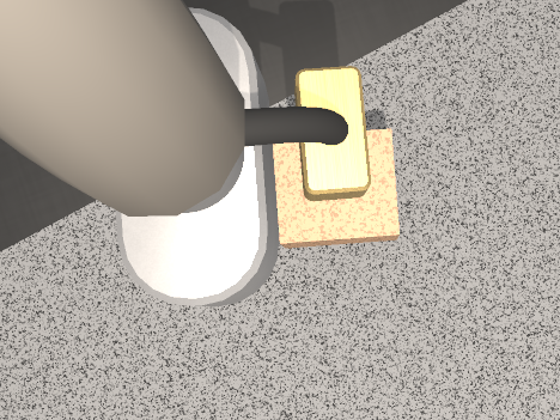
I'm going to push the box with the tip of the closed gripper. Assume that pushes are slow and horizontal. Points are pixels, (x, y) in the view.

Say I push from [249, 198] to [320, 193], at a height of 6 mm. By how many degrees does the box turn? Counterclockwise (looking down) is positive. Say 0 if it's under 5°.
0
